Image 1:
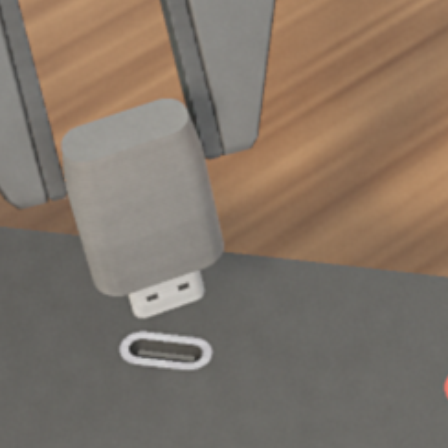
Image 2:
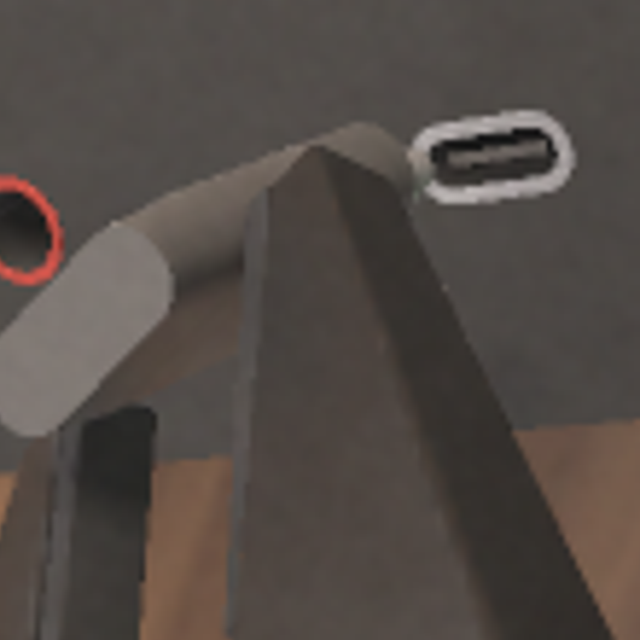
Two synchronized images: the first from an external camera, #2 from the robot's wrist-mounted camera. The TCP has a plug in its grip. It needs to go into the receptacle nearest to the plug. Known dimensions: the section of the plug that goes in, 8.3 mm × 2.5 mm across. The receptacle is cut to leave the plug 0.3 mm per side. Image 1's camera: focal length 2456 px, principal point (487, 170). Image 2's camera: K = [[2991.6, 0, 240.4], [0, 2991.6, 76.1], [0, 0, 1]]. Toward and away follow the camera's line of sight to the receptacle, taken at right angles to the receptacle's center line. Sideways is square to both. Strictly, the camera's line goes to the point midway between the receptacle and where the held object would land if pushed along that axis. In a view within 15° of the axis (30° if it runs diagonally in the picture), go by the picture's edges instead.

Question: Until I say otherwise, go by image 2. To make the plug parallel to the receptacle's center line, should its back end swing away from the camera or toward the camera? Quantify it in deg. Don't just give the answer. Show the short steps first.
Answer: Tip at (383, 200)
20 mm back along its center line: (188, 284)
If it were straight, that would be at (187, 331)
The difference has a component of 25.0 px toward the camera
At about 15.21 px/mm, that's 25.0 / 15.21 = 1.6 mm
Its back end leans asin(1.6 / 20) = 5° that way, so its tip points away from the camera
Answer: Away, 5°
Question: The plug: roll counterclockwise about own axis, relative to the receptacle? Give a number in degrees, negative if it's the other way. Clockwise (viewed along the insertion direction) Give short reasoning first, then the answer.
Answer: Across its tip, its midline runs from (369, 183) to (397, 218)
Matched to the receptacle, that would run from (378, 179) to (388, 222)
So it's rolled about 30° counterclockwise
Answer: 30
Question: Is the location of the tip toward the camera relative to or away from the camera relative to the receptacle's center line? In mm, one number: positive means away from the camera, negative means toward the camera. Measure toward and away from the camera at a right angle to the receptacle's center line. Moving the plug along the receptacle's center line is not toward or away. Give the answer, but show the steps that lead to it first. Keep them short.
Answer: Image 2: tip at (383, 200), receptacle at (491, 158)
Image 1: tip at (169, 301), receptacle at (165, 351)
Let g be the gap along the axis, d the offset away from image 2's camera, and s the offset downward in image 2
s ≈ -1.4 mm
In image 2 it looks 6.3 mm out along the axis: 0.56 g + 0.83 d + 0.01 s = 6.3
In image 1 it looks 1.1 mm across the axis (right is positive): 1.0 d - 0.03 s = 1.1
Solving: g = 9.7 mm, d = 1.1 mm
Answer: 1.1
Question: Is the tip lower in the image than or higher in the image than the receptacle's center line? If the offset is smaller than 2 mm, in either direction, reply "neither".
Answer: neither
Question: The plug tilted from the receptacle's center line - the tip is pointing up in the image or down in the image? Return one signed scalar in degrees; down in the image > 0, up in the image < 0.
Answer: 5
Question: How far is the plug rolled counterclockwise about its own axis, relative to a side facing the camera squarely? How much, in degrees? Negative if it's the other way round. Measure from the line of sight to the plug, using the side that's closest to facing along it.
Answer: 18
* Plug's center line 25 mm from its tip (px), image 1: (132, 160)
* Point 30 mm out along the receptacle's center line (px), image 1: (142, 165)
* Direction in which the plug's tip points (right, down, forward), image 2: [0.53, -0.17, 0.83]
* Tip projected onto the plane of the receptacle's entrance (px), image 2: (465, 146)
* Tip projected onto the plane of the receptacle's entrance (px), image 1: (176, 358)
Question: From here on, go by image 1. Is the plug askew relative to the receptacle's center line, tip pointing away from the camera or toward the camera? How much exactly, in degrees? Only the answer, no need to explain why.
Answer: Away, 6°
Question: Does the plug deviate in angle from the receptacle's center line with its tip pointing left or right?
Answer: Right
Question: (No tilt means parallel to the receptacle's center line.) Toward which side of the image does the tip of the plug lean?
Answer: Right
